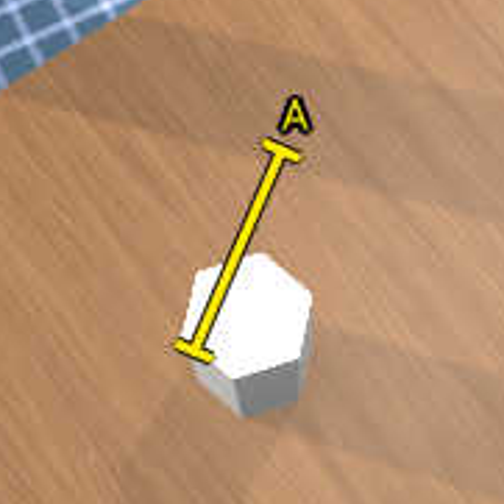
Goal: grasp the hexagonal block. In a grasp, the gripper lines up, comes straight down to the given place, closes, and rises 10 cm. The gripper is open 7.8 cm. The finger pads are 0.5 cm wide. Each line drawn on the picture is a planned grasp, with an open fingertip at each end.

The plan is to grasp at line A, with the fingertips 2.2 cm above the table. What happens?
A finger hits the hexagonal block on the way in.
